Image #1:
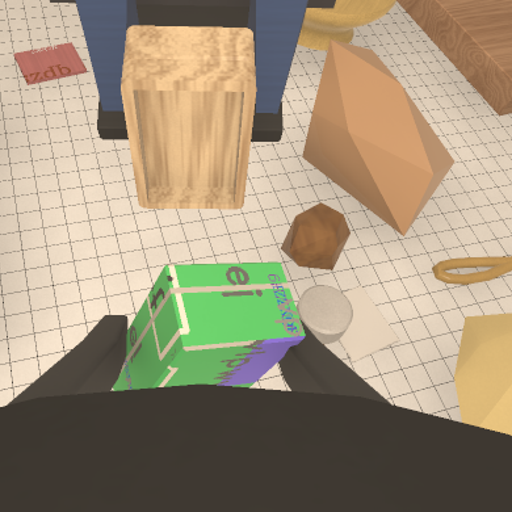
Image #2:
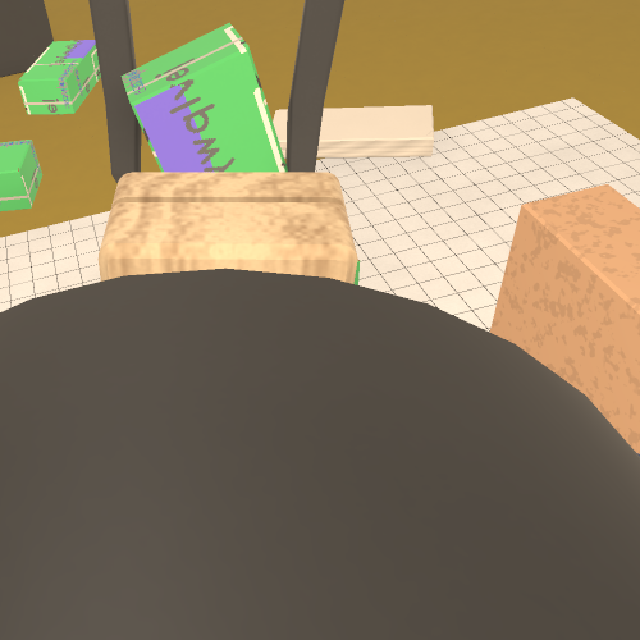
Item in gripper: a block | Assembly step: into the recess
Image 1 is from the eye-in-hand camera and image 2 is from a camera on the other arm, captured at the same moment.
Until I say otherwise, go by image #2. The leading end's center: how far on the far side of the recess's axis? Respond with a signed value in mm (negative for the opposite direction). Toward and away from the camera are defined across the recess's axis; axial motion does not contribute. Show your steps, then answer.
Image #2: leading end at (227, 175), recess at (224, 319)
Image #1: leading end at (186, 314), recess at (190, 154)
Let g be the gap along the axis, d the offset away from image #2's camera, and s the offset to the right in image #2
s ≈ -0.1 mm
In image #2 it looks 36.5 mm out along the axis: 0.61 g - 0.79 d = 36.5
In image #1 it looks 41.9 mm out along the axis: 0.78 g + 0.63 d + 0.02 s = 41.9
Solving: g = 56.1 mm, d = -2.9 mm
Answer: -2.9
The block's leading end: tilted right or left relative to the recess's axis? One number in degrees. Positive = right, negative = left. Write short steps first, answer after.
Leading end at (227, 175)
20 mm back along its center line: (210, 143)
If it were straight, that would be at (228, 141)
The difference has a component of 17.1 px left
At about 3.65 px/mm, that's 17.1 / 3.65 = 4.7 mm
Its back end leans asin(4.7 / 20) = 14° that way, so its leading end points right
Answer: 14
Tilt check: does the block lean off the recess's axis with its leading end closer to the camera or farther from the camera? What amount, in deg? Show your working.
Leading end at (227, 175)
20 mm back along its center line: (210, 143)
If it were straight, that would be at (228, 141)
The difference has a component of 0.3 px farther from the camera
At about 3.5 px/mm, that's 0.3 / 3.5 = 0.1 mm
Its back end leans asin(0.1 / 20) = 0° that way
Answer: 0 degrees
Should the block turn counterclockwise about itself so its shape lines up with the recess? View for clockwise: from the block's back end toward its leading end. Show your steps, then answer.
Across its leading end, its midline runs from (176, 198) to (279, 151)
Matched to the recess, that would run from (172, 181) to (281, 169)
So it's rolled about 20° clockwise
Answer: yes
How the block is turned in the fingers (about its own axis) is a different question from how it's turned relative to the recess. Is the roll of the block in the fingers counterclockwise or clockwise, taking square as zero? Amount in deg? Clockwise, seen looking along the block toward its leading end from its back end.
20 degrees clockwise
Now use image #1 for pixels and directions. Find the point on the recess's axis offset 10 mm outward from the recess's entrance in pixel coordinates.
(189, 179)
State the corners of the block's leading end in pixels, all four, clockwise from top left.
(166, 264), (276, 262), (201, 350), (111, 359)
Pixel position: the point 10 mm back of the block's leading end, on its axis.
(195, 350)
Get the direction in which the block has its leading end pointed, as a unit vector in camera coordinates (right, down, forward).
[-0.25, -0.83, 0.49]
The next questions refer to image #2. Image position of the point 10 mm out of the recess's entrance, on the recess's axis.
(225, 289)
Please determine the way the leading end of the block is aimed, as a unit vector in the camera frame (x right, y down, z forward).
[0.16, 0.65, -0.75]
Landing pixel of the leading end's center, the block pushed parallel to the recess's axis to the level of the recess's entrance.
(224, 308)
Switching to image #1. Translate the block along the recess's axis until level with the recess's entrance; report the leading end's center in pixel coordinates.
(190, 148)
